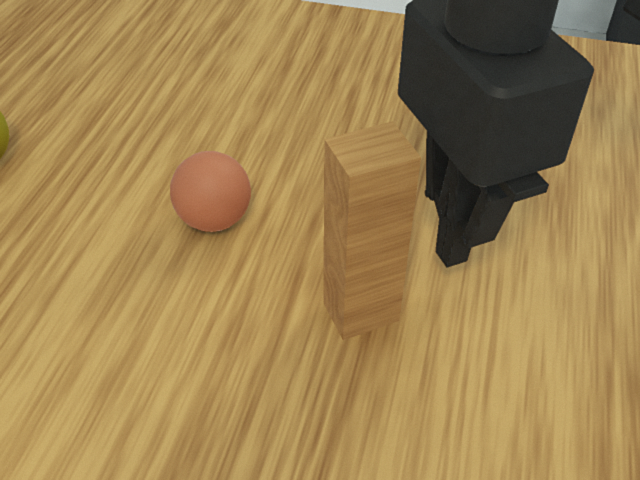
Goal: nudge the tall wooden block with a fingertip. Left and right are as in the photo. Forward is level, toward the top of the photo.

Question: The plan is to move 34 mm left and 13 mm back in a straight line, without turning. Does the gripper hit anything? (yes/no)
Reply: yes
